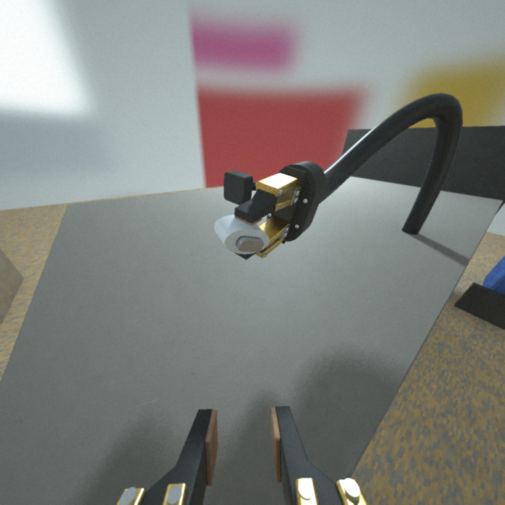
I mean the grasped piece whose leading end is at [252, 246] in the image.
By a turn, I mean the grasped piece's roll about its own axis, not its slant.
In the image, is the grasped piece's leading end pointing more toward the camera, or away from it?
Toward

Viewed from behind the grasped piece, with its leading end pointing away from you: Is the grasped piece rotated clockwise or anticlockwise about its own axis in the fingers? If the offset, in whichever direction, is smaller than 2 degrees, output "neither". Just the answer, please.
Anticlockwise
